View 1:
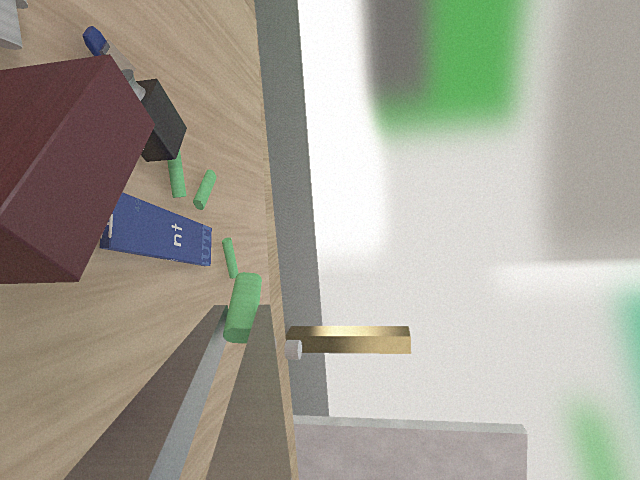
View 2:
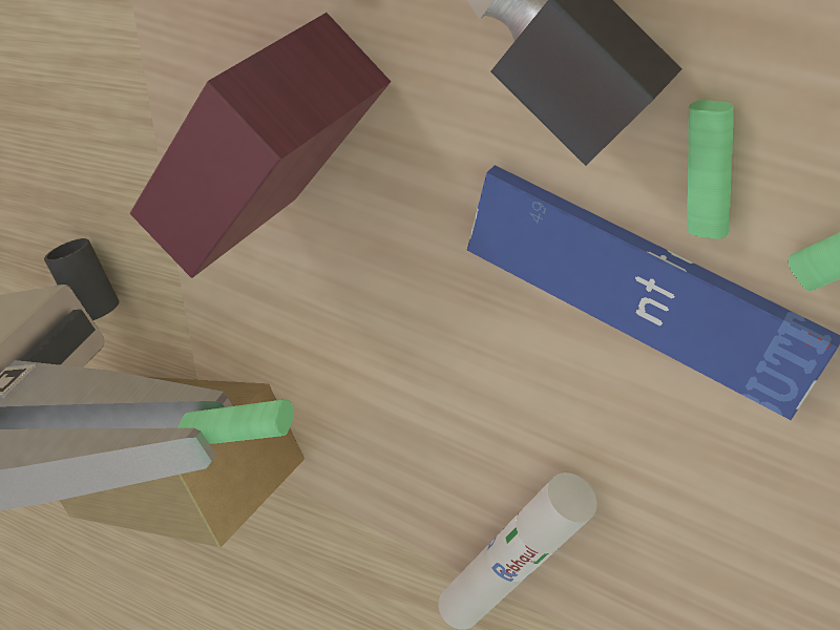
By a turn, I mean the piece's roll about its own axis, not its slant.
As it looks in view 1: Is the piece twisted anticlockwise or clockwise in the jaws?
Clockwise
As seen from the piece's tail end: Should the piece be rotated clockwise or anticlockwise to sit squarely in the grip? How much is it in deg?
Anticlockwise, 11°
